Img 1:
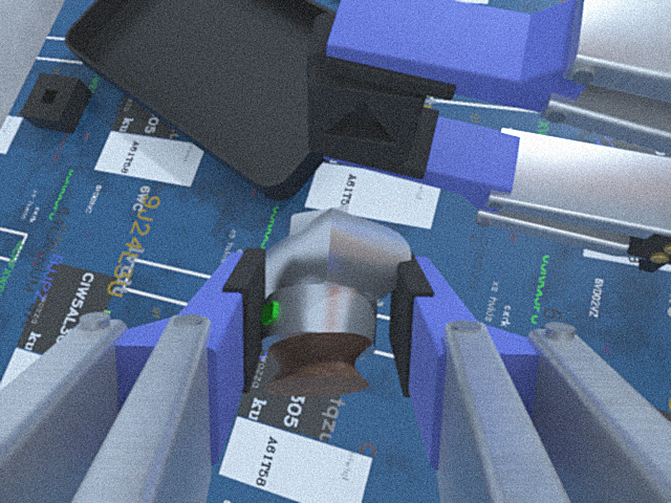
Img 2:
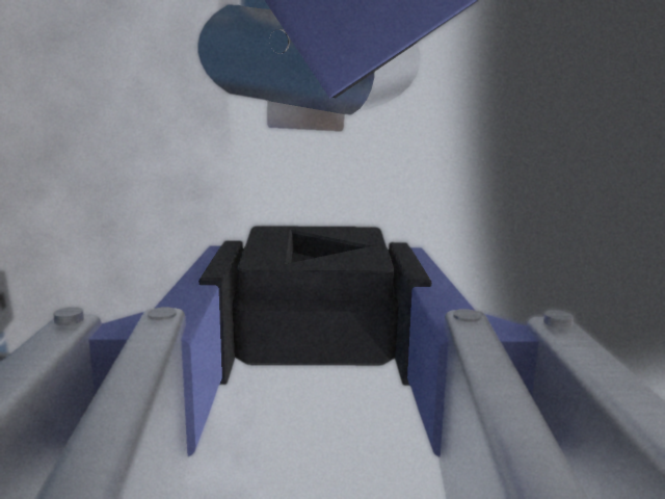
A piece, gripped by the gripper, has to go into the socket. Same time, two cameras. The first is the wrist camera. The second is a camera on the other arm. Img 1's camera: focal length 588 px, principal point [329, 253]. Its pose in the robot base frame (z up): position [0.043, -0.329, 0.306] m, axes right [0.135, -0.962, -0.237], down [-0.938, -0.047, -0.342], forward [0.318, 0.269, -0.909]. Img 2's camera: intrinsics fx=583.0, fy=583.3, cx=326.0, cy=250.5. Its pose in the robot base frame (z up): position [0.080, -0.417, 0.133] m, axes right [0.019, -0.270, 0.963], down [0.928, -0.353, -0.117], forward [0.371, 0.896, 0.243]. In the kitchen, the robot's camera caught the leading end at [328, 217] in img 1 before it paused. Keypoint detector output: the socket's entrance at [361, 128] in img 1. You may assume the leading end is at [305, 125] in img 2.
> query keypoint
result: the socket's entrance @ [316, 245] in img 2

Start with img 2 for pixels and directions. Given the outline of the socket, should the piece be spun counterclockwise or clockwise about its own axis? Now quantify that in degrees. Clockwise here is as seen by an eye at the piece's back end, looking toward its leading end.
Counterclockwise, 31°
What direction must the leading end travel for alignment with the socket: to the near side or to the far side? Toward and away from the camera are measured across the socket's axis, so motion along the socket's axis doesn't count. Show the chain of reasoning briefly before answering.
Img 2: leading end at [305, 125], socket at [316, 245]
Img 1: leading end at [328, 217], socket at [361, 128]
Let g be the gap along the axis, d the offset away from img 2's camera, and s the offset to the right in img 2
s ≈ -2.5 mm
In img 2 it looks 27.6 mm out along the axis: 0.94 g + 0.35 d = 27.6
In img 1 it looks -5.3 mm across the axis (right is positive): -1.0 d - 0.02 s = -5.3
Solving: g = 27.4 mm, d = 5.4 mm
=> Near side
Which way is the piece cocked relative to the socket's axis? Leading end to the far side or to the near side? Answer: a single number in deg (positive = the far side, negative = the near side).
4
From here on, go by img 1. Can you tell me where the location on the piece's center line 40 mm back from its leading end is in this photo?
[315, 363]
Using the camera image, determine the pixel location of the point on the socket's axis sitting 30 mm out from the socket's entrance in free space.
[346, 224]
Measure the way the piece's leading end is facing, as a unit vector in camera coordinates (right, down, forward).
[0.08, -0.92, 0.39]
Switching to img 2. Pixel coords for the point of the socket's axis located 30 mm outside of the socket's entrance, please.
[317, 118]
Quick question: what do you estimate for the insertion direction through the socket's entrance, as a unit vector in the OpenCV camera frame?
[-0.01, 0.93, 0.36]
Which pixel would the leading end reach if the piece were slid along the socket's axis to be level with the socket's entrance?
[305, 237]
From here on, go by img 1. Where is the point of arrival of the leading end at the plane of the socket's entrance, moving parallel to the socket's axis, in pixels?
[342, 130]
